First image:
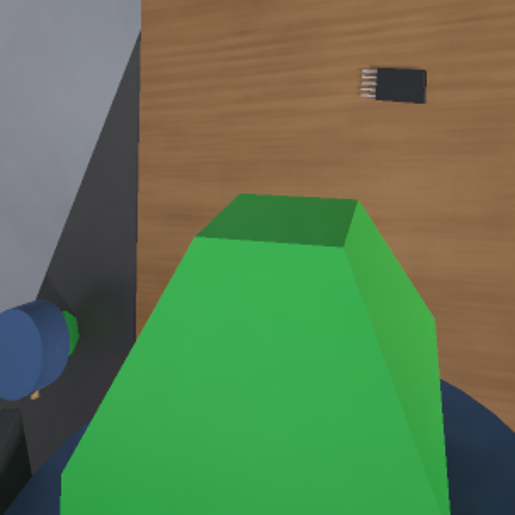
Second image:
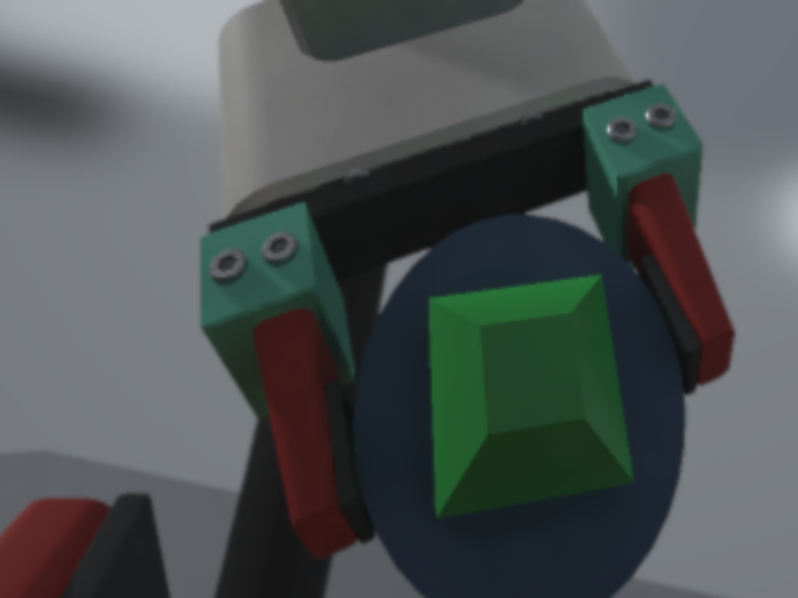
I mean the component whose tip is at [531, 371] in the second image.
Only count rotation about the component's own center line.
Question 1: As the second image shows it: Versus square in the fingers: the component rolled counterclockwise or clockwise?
clockwise
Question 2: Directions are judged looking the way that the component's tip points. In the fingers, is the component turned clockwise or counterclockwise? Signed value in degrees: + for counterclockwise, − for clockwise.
13
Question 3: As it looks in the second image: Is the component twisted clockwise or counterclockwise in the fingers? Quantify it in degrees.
clockwise, 13°
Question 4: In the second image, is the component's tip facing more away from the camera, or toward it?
toward
